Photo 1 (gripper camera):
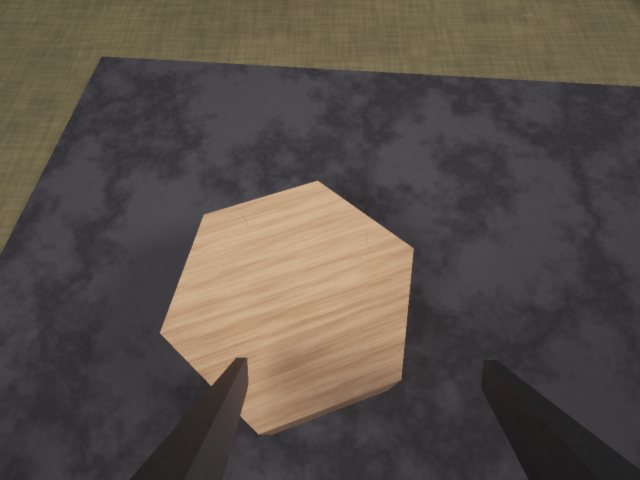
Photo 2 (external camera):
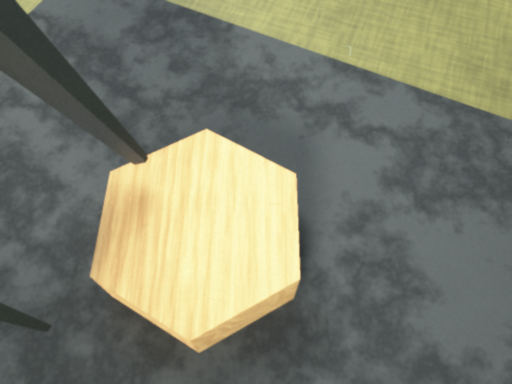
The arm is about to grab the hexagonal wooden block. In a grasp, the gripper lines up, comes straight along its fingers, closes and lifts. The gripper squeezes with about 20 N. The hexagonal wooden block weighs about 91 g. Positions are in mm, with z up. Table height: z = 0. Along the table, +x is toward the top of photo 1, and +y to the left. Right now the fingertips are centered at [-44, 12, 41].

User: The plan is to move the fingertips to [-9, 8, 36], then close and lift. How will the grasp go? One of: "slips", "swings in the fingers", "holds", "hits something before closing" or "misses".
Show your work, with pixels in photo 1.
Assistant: Open fingertips: [271, 263] and [470, 264]
Their height above the table: 36 mm
Way in: clear.
Between the pads: nothing. They close 5 mm short of it.
Answer: misses

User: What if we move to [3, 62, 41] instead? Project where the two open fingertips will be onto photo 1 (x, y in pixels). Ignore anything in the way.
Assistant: [109, 226] and [303, 226]

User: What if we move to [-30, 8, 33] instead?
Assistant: [269, 329] and [478, 331]

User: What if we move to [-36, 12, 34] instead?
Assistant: [254, 345] and [469, 347]
